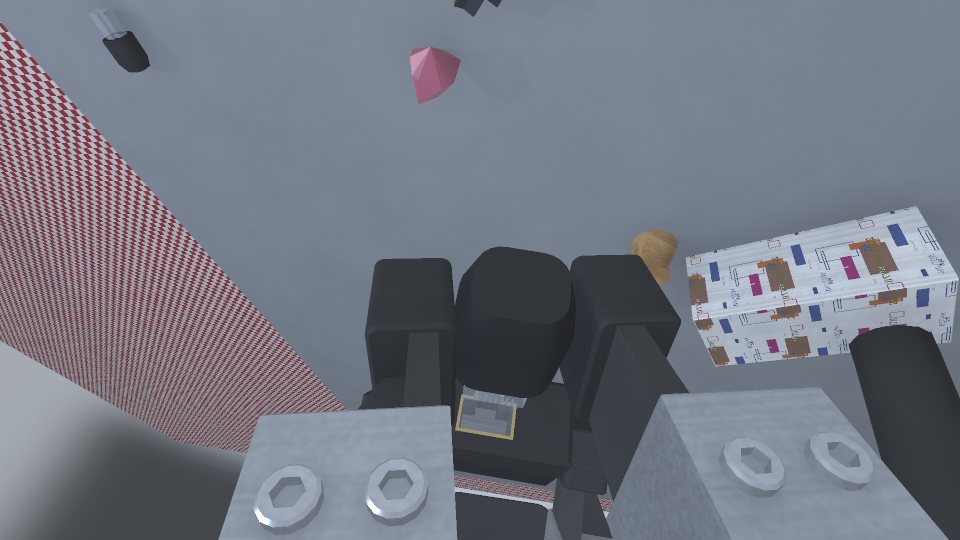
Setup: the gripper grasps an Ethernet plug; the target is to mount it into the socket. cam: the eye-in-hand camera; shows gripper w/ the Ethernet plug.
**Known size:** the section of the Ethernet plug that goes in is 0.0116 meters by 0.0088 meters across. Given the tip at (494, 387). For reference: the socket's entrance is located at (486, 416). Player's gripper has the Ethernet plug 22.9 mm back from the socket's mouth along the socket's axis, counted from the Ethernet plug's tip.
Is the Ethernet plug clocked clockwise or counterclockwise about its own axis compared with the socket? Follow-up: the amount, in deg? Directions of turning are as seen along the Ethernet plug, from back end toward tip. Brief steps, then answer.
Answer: Across its tip, its midline runs from (465, 382) to (524, 392)
Matched to the socket, that would run from (465, 382) to (524, 392)
So it's rolled about 0°
So: 0°
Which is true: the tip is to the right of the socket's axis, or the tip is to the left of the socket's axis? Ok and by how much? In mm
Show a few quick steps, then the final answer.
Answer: Tip at (494, 387), socket at (486, 416)
Gap along the axis ≈ 22.9 mm
Pushed straight in, it lands at (486, 416)
Its miss has a component of 0.1 px right
Scale that way ≈ 4.23 px/mm
Offset = 0.1 / 4.23 = 0.0 mm
So: 0.0 mm
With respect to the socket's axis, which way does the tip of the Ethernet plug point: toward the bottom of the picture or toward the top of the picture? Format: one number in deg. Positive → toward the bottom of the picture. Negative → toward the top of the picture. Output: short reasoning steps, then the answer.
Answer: Tip at (494, 387)
30 mm back along its center line: (515, 307)
If it were straight, that would be at (512, 321)
The difference has a component of 14.4 px toward the top of the picture
At about 6.45 px/mm, that's 14.4 / 6.45 = 2.2 mm
Its back end leans asin(2.2 / 30) = 4° that way, so its tip points toward the bottom of the picture
So: 4
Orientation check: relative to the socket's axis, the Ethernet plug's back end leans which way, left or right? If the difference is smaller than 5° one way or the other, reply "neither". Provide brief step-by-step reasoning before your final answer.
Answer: Tip at (494, 387)
30 mm back along its center line: (515, 307)
If it were straight, that would be at (512, 321)
The difference has a component of 4.2 px right
At about 7.1 px/mm, that's 4.2 / 7.1 = 0.6 mm
Its back end leans asin(0.6 / 30) = 1° that way, so its tip points left
So: neither
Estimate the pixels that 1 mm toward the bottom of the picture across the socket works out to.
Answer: 4.3
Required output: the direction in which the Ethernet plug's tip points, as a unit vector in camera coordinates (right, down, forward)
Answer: [-0.07, 0.58, 0.81]
